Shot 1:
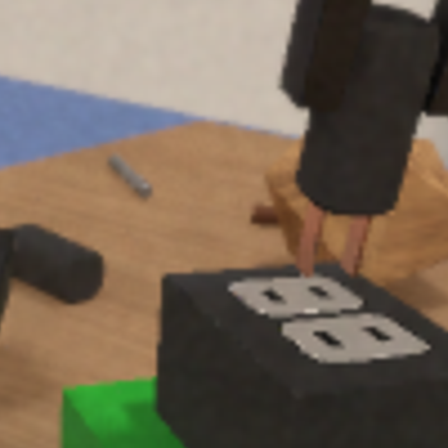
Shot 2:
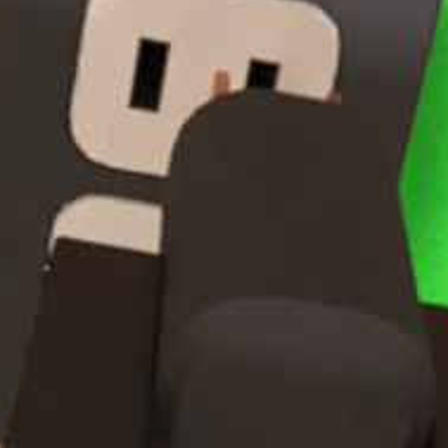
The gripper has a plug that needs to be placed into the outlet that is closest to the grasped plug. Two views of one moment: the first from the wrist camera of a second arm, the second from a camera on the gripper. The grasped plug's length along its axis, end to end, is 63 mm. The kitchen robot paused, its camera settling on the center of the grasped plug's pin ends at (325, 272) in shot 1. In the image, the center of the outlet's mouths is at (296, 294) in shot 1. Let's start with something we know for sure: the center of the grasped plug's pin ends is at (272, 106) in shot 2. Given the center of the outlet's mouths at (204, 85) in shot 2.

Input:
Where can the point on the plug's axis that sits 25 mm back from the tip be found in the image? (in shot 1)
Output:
(349, 176)

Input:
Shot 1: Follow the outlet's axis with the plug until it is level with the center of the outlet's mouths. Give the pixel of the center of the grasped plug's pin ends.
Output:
(323, 291)

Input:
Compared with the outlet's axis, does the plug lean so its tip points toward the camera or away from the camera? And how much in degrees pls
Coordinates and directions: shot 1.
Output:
6° away

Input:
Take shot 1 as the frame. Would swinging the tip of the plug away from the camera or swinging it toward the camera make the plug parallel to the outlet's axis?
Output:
toward

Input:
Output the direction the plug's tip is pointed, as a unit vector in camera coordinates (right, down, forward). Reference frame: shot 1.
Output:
[-0.19, 0.87, 0.45]

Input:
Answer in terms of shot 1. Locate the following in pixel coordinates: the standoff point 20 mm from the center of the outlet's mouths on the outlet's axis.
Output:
(305, 214)

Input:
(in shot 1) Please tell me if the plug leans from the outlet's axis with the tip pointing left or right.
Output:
left

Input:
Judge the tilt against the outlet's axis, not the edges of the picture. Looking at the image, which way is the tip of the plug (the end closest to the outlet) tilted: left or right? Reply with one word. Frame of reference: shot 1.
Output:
left

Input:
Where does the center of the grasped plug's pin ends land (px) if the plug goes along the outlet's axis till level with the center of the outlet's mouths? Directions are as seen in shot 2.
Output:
(271, 94)

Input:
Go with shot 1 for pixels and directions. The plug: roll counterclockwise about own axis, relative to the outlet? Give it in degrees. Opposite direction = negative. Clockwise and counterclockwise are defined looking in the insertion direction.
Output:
-1

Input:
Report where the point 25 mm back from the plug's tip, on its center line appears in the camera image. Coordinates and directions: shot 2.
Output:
(278, 210)

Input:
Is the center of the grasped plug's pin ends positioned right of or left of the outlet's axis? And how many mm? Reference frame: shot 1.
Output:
6 mm right

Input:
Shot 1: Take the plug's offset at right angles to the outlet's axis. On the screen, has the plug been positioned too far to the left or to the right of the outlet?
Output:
It has been positioned too far to the right.

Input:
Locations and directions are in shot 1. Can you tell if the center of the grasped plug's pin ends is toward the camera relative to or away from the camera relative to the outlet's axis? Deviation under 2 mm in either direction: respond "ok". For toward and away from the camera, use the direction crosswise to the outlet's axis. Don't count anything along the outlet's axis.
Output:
away
